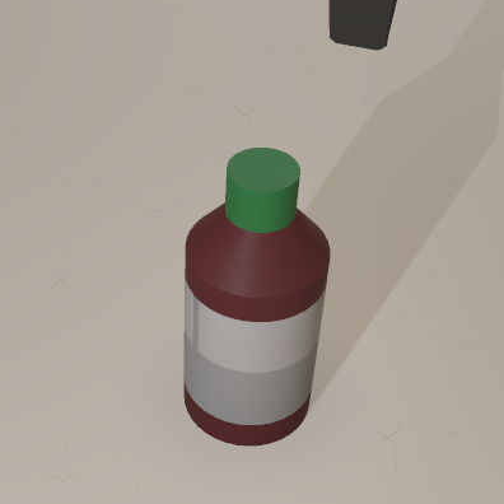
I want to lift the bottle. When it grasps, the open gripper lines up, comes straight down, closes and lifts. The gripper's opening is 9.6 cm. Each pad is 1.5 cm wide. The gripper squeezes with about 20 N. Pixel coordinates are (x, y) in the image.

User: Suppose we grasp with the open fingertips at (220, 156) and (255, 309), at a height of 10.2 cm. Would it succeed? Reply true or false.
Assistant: true
